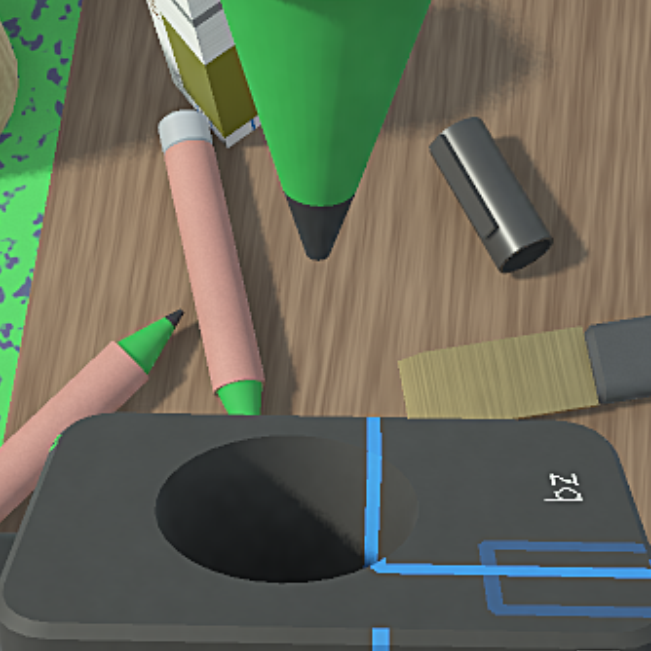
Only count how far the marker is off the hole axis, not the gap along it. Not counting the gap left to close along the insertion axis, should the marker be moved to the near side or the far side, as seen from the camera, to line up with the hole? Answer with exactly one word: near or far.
far

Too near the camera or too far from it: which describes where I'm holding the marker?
Too near the camera.

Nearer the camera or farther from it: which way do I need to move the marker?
Farther from it.

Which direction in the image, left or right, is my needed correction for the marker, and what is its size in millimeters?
Left, 2.1 mm

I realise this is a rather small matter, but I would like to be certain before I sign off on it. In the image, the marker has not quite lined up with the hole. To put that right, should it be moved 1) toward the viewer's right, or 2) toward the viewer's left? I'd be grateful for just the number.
2

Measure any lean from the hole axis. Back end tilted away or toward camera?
toward
